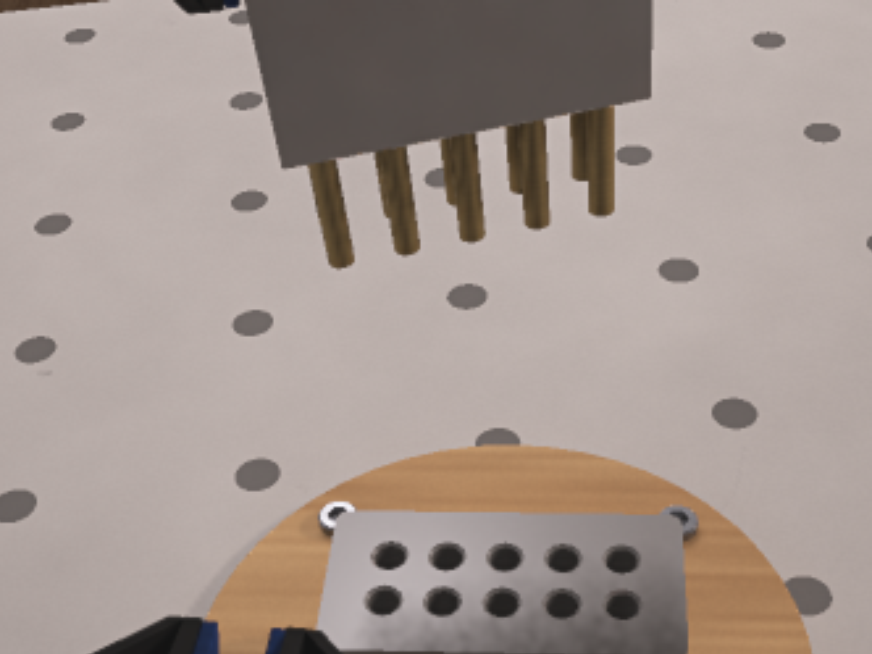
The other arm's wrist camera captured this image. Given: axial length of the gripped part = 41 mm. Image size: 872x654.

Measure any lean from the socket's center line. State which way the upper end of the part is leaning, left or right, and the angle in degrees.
Left, 2 degrees

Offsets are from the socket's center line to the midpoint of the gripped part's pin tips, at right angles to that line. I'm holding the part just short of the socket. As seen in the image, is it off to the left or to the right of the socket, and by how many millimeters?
To the left, 2 mm

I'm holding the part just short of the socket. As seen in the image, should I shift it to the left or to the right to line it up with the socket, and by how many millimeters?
To the right, 2 mm

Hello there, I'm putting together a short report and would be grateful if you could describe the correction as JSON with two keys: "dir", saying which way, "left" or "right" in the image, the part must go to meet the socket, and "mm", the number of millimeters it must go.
{"dir": "right", "mm": 2}

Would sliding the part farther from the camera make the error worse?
Yes

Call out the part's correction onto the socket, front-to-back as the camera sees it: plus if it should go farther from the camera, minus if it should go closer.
-23 mm

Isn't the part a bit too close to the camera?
No

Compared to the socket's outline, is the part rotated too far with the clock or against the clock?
against

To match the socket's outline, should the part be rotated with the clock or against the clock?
with
